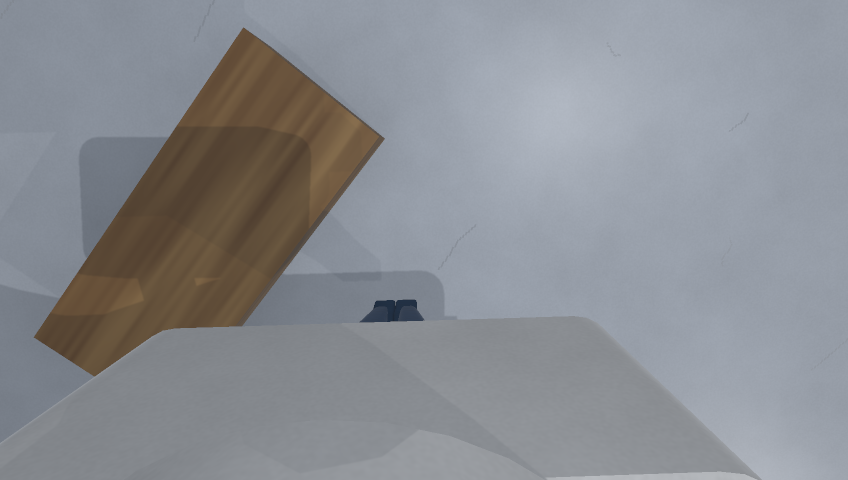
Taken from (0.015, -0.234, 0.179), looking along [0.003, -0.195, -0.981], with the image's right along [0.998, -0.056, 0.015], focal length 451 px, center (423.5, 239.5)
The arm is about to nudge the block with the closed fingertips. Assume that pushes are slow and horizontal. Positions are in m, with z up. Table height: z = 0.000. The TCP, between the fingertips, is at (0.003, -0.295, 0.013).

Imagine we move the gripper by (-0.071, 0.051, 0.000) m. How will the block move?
It slides, and turns counterclockwise by about 30° (seen from above).

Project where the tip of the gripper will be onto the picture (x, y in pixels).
(193, 189)

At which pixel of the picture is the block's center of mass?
(217, 233)
